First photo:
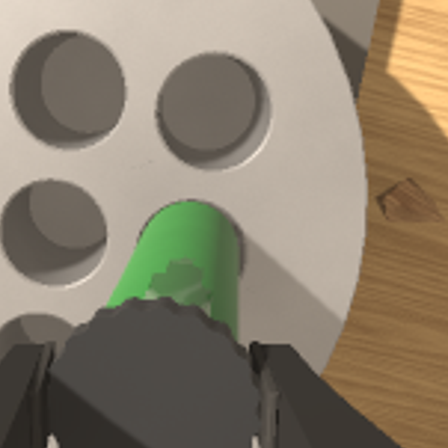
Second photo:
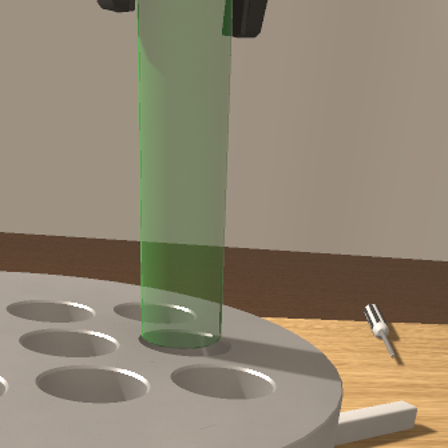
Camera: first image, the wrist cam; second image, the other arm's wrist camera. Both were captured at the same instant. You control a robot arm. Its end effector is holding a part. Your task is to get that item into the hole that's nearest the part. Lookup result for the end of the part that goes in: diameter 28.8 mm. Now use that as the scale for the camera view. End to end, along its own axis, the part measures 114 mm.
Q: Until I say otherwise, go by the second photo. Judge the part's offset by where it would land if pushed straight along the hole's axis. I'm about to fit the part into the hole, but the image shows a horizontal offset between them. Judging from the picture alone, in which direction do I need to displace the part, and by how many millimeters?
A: Right, 1.5 mm.
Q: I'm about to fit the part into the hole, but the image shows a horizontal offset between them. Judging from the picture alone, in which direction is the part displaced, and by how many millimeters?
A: Left, 1.5 mm.
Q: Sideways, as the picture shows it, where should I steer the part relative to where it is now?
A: Further right
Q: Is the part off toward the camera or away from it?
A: away
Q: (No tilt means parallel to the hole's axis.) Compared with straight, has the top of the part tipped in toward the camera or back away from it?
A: It has tipped 2 degrees in toward the camera.
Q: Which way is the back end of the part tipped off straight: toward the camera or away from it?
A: The back end is tipped toward the camera.
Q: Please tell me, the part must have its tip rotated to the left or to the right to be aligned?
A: To the left.
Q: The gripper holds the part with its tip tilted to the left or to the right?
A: The tip is tilted to the right.
